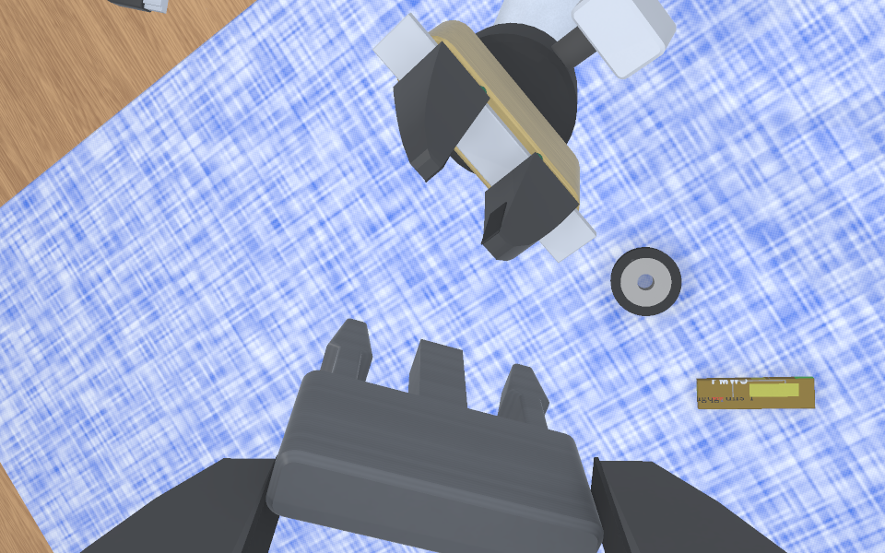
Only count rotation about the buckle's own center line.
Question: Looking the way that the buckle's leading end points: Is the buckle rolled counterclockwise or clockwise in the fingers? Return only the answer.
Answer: Clockwise
